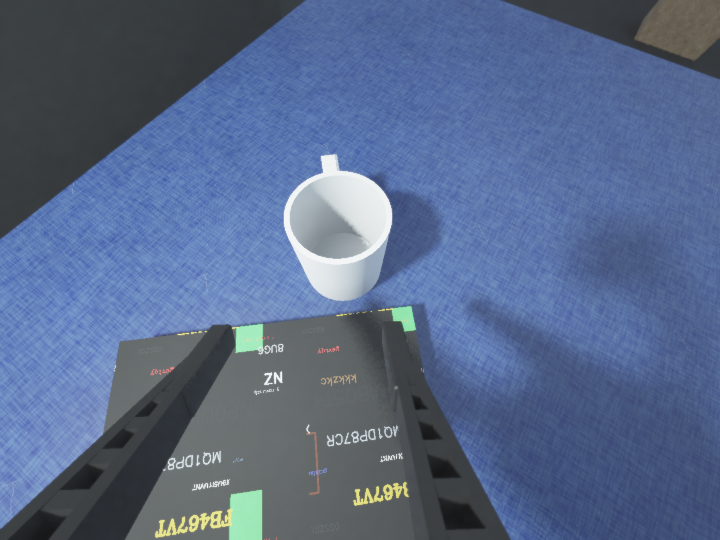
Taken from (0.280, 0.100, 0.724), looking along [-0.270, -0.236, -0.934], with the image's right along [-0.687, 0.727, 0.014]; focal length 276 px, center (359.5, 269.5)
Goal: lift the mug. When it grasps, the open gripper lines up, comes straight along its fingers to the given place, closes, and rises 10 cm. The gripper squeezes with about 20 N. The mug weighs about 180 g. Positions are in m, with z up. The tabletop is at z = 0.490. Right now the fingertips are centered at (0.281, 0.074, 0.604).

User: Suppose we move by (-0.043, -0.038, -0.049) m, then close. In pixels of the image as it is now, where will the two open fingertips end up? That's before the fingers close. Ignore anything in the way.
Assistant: (281, 258) and (376, 257)

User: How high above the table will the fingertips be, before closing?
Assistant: 0.064 m

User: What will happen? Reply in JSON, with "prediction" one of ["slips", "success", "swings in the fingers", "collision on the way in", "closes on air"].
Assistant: {"prediction": "collision on the way in"}
